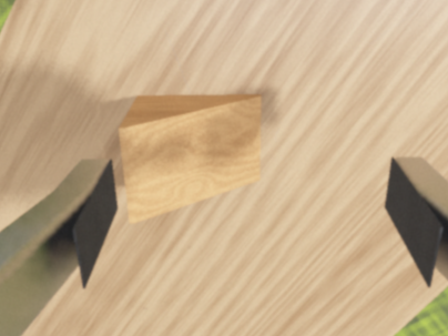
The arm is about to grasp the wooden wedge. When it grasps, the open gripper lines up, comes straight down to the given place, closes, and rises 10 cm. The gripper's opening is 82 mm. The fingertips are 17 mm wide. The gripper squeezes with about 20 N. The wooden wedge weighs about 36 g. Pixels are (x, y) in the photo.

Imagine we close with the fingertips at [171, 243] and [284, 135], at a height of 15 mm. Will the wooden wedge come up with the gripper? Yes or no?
No
